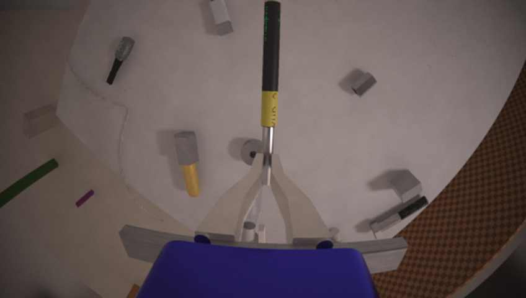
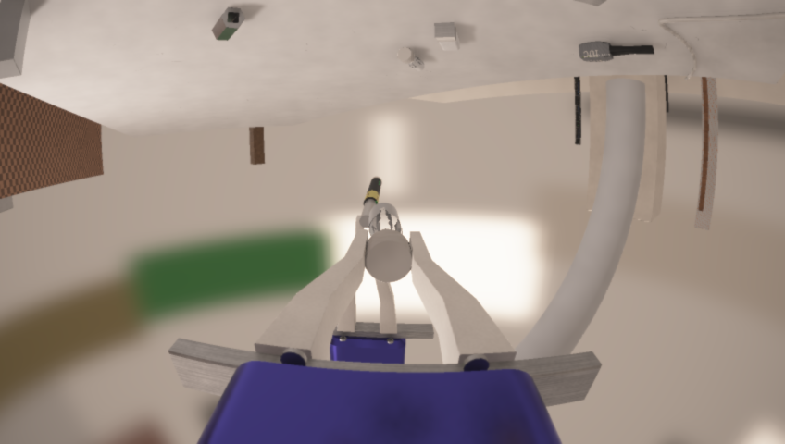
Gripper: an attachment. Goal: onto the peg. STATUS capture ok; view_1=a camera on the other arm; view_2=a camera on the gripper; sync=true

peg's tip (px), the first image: (266, 182)
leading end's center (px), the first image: (252, 183)
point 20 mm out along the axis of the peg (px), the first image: (265, 206)
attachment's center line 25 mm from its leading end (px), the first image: (250, 211)
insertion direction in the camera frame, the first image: [0.03, -0.95, -0.31]
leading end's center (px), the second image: (383, 216)
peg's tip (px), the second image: (365, 221)
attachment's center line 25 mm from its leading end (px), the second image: (385, 230)
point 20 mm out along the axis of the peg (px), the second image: (362, 233)
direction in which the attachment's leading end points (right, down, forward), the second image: [-0.05, -0.30, 0.95]
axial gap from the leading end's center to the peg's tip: 0.4 cm
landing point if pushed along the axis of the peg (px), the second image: (383, 214)
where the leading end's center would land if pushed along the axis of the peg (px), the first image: (252, 179)
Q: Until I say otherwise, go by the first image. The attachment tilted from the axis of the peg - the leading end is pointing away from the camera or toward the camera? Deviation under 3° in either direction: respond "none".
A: none
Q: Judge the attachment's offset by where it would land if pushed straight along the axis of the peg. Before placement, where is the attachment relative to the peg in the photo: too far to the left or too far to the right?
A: It's too far to the left.
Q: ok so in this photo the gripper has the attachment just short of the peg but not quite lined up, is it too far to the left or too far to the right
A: too far to the left
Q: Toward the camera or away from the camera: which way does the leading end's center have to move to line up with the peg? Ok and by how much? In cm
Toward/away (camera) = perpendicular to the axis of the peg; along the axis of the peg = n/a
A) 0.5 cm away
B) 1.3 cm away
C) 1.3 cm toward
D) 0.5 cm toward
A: D
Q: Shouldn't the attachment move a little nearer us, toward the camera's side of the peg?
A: Yes
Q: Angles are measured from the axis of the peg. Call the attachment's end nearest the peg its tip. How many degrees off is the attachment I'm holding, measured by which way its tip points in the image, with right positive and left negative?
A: 3.4°
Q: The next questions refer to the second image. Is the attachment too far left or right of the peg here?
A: right
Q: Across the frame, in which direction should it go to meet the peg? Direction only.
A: left
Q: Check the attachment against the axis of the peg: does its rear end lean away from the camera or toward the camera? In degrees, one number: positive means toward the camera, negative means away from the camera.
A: 1.3
